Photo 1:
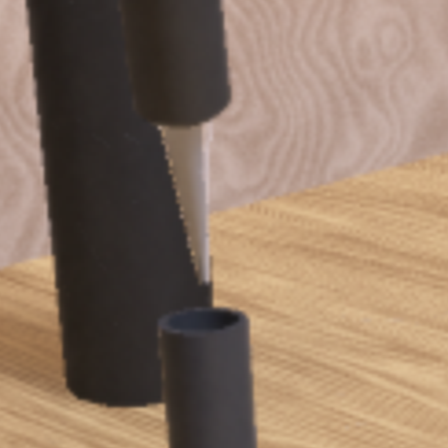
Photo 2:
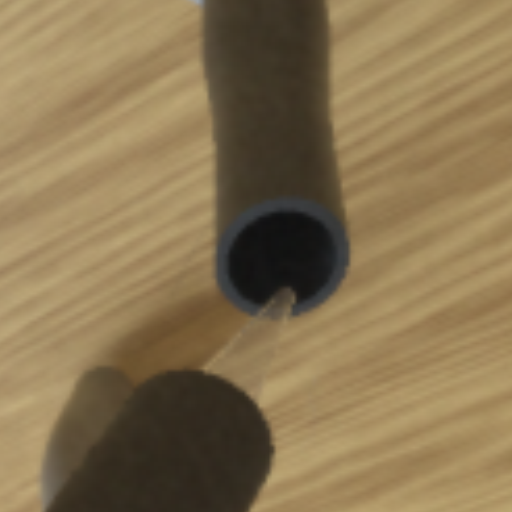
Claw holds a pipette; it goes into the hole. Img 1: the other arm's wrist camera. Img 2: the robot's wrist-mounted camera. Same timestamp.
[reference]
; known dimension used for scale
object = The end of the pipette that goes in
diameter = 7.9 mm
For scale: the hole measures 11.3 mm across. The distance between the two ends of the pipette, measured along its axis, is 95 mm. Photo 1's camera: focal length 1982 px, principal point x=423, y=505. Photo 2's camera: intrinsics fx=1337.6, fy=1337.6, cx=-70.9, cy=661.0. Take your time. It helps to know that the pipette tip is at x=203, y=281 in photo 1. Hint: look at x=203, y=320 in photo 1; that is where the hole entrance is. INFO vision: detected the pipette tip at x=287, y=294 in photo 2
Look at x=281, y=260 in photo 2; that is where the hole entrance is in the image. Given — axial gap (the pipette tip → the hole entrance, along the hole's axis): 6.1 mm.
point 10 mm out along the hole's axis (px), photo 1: x=198, y=257
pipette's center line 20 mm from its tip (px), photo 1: x=190, y=167
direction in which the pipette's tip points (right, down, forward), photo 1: [0.03, 0.76, 0.65]
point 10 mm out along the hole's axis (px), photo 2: x=285, y=309
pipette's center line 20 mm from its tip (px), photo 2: x=230, y=384
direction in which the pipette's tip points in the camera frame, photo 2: [0.44, -0.60, 0.67]
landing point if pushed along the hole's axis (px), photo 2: x=285, y=265
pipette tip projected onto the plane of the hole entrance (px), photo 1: x=206, y=319
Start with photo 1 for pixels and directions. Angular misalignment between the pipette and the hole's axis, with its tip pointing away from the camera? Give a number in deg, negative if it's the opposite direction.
18
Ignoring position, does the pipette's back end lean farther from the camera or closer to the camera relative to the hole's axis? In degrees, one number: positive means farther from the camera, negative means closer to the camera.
-18
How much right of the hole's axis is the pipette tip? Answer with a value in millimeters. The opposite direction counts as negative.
0.5
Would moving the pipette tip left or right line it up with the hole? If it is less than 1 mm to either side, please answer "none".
none
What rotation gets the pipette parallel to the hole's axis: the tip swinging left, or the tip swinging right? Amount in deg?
2 degrees left
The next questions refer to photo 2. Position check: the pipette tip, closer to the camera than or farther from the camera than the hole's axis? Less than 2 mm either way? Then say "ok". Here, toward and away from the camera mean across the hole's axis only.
ok
